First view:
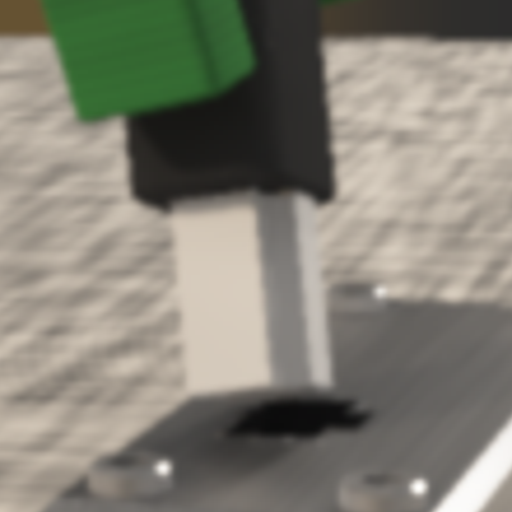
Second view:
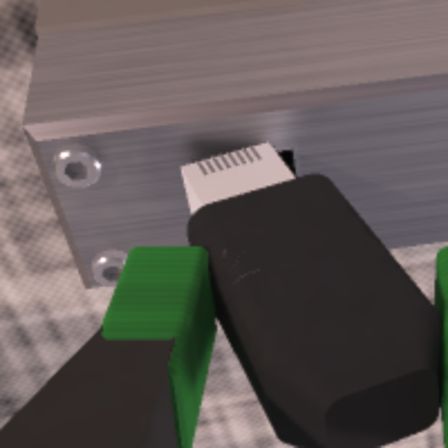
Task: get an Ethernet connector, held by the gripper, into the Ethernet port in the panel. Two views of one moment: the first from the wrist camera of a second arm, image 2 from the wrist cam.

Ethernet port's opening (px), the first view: [292, 417]
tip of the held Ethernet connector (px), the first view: [254, 395]
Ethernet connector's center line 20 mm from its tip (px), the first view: [231, 139]
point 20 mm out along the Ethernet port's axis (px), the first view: [289, 161]
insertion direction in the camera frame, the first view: [0.02, 0.97, 0.24]
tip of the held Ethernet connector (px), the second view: [228, 176]
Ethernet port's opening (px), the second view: [249, 176]
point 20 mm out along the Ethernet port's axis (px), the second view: [256, 285]
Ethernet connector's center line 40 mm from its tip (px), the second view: [345, 355]
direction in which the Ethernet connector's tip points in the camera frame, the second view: [-0.39, -0.53, 0.76]
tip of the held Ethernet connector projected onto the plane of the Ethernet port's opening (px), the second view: [228, 165]
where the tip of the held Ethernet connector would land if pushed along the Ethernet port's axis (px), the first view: [254, 423]
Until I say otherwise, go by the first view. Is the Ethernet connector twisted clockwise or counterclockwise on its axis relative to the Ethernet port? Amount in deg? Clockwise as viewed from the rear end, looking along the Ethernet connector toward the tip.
clockwise, 1°
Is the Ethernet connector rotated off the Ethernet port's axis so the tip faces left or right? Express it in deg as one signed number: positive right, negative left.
4
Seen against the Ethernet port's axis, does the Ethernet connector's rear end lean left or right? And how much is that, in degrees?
left, 4°
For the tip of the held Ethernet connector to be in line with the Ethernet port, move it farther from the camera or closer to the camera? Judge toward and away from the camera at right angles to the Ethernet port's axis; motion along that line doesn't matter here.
farther
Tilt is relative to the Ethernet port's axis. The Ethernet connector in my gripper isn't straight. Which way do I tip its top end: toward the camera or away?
Toward the camera.
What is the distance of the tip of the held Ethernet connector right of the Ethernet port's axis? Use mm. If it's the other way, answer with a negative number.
-3
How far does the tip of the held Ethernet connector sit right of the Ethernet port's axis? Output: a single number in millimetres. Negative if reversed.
-3
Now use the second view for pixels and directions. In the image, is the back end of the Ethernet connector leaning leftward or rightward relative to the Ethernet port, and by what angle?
Rightward, 15°
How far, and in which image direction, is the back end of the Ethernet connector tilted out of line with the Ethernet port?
15° to the right
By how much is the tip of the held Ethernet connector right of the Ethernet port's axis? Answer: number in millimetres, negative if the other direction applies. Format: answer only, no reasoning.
-3
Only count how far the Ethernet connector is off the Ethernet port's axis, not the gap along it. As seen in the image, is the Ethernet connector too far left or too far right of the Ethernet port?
Too far left
